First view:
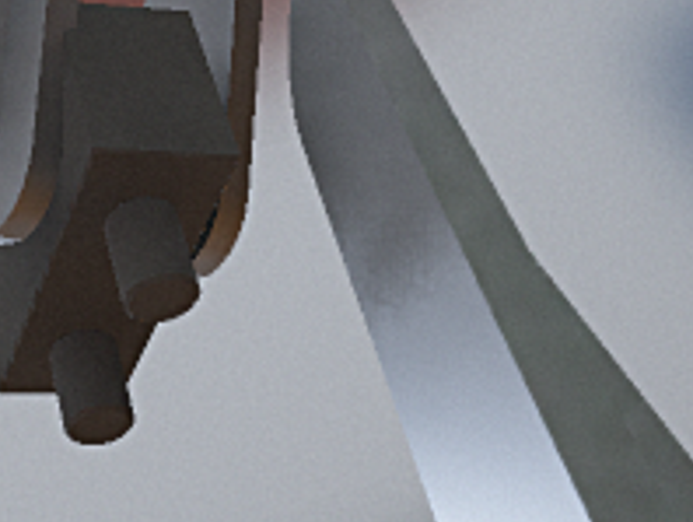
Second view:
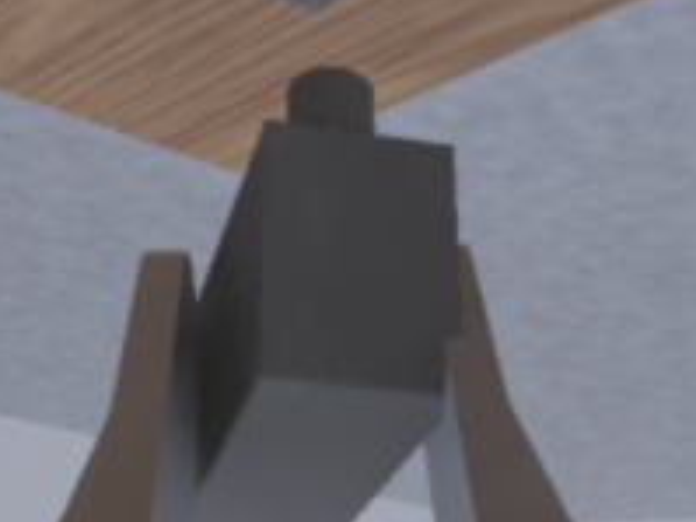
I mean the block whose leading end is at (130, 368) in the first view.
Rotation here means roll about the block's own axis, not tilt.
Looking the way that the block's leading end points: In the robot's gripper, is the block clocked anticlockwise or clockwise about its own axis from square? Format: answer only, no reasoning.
Clockwise
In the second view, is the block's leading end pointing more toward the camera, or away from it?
Away
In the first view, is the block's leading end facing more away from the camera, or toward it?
Toward
